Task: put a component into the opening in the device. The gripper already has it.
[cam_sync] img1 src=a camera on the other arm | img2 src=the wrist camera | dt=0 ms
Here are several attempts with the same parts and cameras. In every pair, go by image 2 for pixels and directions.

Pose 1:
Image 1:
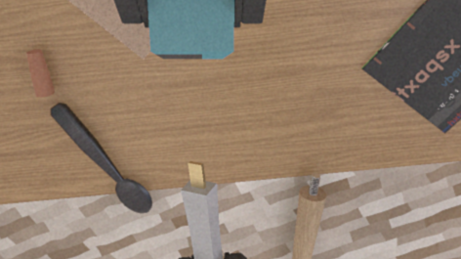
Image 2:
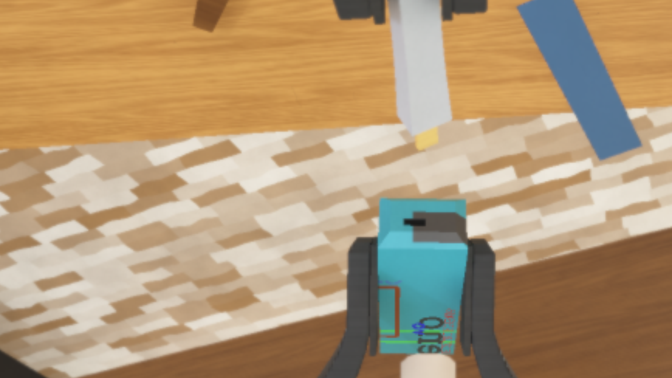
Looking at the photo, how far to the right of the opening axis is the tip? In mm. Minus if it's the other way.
+1.7
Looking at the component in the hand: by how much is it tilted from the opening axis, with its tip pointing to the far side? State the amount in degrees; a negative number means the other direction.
-1.5
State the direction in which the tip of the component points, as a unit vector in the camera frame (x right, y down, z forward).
[0.05, 0.68, 0.73]
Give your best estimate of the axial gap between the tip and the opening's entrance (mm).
26.5 mm

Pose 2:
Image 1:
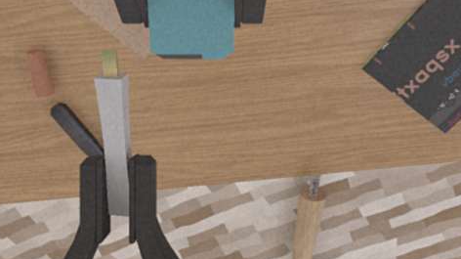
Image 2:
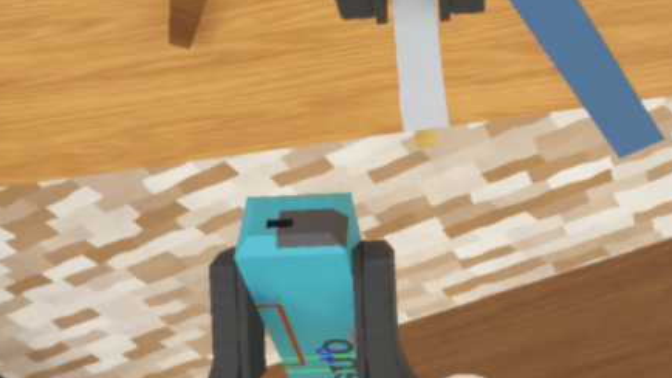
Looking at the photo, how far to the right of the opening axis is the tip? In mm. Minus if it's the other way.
+26.7
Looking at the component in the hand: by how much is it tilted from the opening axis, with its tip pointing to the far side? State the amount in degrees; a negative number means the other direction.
0.0
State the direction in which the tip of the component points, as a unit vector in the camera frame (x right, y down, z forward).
[0.05, 0.68, 0.73]
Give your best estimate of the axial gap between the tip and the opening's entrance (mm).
2.3 mm

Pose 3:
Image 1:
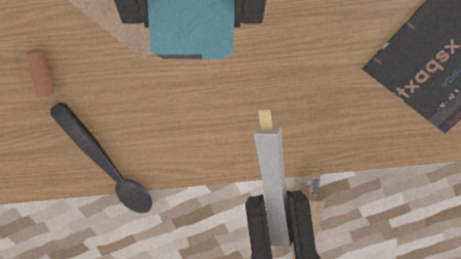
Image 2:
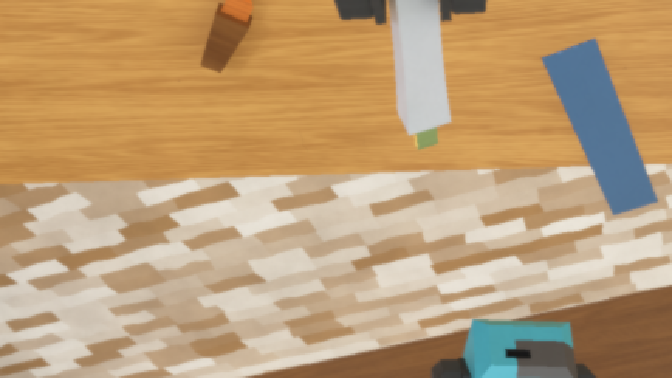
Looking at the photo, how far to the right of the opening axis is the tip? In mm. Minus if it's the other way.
-23.5
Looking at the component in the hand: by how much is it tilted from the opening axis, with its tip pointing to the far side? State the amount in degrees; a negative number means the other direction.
+2.0
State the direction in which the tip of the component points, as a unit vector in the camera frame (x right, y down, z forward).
[0.05, 0.68, 0.73]
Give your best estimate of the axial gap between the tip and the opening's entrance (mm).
23.8 mm

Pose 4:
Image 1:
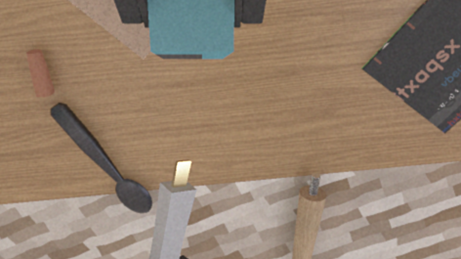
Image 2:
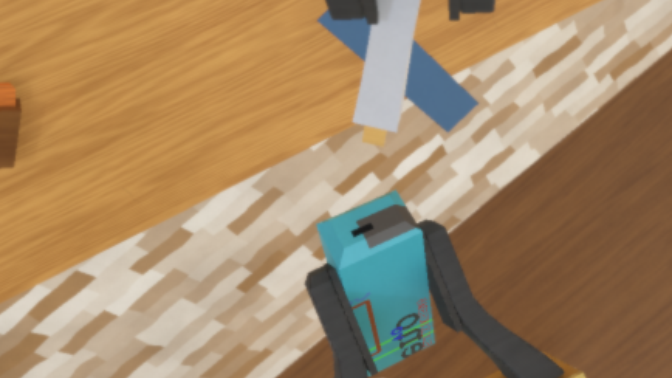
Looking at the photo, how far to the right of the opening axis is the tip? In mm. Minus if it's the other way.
+5.0
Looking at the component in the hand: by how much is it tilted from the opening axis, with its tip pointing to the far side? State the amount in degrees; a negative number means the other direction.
+3.1
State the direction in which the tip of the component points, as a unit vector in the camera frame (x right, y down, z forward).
[-0.19, 0.66, 0.72]
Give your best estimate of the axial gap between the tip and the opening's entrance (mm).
25.7 mm

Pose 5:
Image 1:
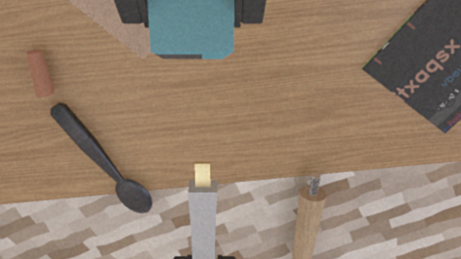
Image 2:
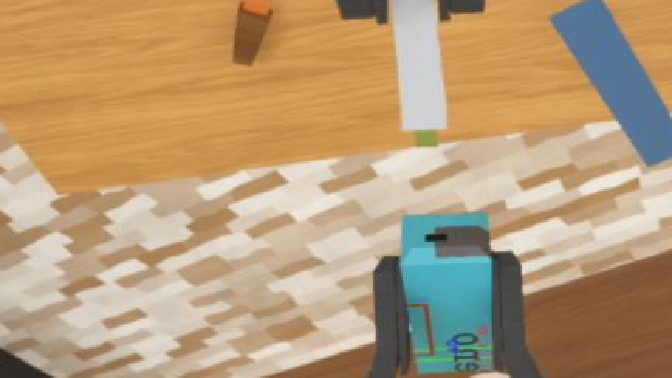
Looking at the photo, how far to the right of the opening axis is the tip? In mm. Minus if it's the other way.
0.0
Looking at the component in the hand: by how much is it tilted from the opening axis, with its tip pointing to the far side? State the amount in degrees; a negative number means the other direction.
0.0
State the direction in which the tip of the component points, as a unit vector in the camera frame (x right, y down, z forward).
[0.05, 0.68, 0.73]
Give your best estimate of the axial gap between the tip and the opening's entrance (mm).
27.6 mm
